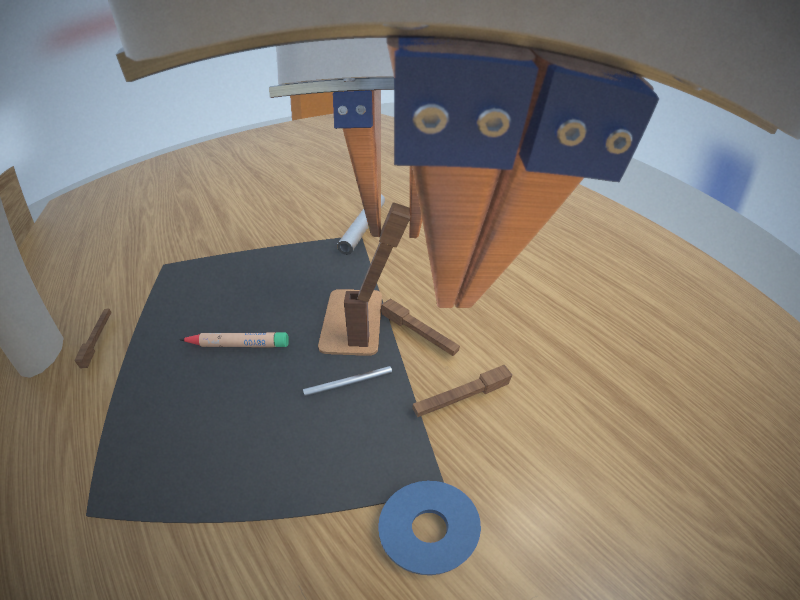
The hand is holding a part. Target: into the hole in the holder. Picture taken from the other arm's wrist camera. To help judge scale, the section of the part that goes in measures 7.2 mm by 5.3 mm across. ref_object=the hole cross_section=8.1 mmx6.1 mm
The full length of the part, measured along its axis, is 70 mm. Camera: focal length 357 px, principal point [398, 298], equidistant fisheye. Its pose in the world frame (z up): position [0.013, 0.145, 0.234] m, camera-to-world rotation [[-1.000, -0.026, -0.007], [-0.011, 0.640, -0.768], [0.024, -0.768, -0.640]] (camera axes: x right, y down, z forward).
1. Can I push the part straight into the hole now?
Not yet. Swing the part's back end 18 degrees left and 9 degrees farther from the camera, pivoting on its tip. Shift the part 4.8 mm left and 3.5 mm farther from the camera. Then push it straight in.
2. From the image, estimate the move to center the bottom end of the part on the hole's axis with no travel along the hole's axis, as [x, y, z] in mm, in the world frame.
[5.3, -2.9, 0.0]
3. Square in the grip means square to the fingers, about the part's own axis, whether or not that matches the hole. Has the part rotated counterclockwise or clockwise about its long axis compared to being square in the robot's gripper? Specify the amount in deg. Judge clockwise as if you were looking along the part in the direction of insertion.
Unclear from this view: somewhere between 27 degrees clockwise and 6 degrees counterclockwise. A closer look or another angle would help.
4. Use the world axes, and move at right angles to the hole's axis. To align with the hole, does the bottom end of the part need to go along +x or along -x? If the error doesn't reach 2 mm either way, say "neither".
+x
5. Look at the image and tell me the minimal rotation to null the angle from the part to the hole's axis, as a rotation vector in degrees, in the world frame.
[6, 19, 0]
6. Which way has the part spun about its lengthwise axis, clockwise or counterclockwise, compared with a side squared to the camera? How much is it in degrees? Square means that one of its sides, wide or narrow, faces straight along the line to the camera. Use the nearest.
Can't tell exactly from this view: somewhere between 2 degrees counterclockwise and 35 degrees counterclockwise. I'd look again from closer, or from another side.
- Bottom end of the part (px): [363, 297]
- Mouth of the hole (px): [355, 296]
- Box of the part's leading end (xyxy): [357, 293, 369, 302]
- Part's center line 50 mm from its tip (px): [389, 237]
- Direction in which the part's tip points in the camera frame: [-0.34, 0.65, 0.68]
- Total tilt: 20 degrees
